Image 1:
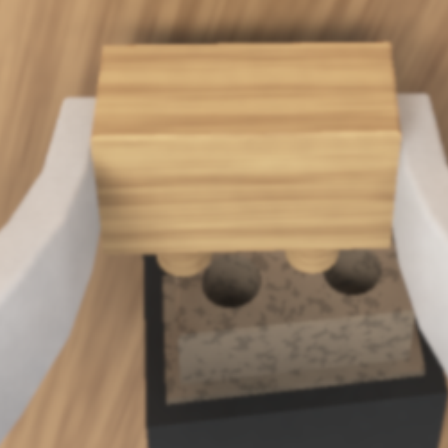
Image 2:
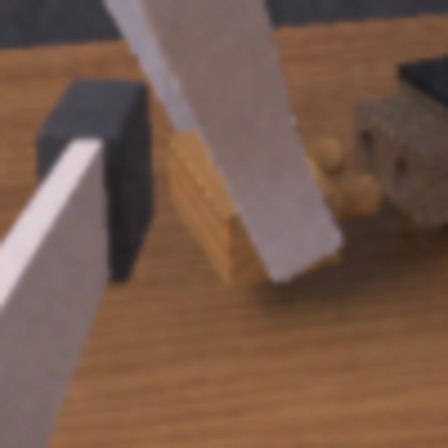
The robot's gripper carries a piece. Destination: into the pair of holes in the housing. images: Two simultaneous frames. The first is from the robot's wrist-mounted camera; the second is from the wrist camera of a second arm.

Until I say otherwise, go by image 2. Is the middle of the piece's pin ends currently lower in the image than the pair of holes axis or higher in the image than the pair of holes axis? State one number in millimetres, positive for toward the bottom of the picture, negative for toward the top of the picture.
0.9

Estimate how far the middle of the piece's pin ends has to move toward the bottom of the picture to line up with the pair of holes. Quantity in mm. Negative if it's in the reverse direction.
-0.9

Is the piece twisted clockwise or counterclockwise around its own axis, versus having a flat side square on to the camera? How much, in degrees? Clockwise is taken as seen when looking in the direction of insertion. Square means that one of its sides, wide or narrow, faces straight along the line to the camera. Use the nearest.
30 degrees clockwise

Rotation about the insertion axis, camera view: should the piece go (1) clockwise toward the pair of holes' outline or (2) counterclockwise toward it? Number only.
2

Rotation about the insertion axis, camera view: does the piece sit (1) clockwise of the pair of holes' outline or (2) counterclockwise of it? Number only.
1

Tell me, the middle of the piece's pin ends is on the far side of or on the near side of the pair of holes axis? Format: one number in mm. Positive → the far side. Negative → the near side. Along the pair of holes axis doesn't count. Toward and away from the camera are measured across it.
-6.5

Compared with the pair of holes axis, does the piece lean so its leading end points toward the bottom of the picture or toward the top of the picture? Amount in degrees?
1 degree up

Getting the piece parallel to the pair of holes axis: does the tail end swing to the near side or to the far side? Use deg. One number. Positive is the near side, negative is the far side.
0
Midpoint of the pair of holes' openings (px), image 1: [292, 275]
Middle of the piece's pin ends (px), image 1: [248, 253]
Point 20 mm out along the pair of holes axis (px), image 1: [295, 185]
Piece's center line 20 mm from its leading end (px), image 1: [248, 156]
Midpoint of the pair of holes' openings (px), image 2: [385, 163]
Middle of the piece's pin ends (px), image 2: [356, 173]
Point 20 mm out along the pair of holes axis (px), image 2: [292, 182]
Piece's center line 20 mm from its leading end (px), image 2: [259, 194]
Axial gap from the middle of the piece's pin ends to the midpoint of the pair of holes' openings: 9.0 mm
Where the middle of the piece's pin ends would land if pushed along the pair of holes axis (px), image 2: [398, 164]
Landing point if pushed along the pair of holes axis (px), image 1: [248, 291]
